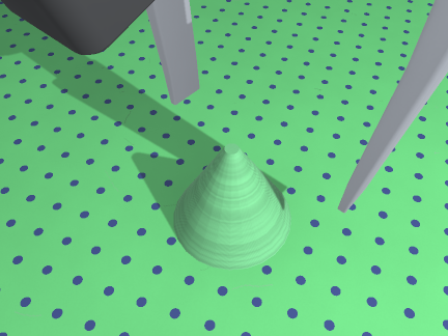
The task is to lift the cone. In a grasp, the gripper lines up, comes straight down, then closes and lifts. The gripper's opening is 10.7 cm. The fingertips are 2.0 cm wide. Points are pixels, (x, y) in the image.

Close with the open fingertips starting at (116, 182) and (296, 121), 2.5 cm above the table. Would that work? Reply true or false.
false
